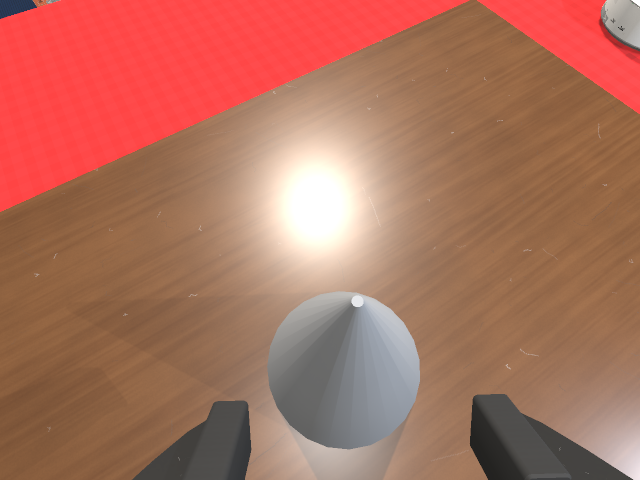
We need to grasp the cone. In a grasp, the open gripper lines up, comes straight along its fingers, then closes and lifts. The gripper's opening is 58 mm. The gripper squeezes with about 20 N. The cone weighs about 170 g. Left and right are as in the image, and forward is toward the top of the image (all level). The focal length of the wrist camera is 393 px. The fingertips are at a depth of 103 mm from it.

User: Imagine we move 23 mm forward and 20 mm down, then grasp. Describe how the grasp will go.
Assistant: The fingers miss it, and close on air.

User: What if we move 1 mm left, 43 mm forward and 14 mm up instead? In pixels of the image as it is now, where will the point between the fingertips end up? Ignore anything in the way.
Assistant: (354, 251)

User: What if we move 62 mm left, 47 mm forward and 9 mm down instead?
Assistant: (169, 274)
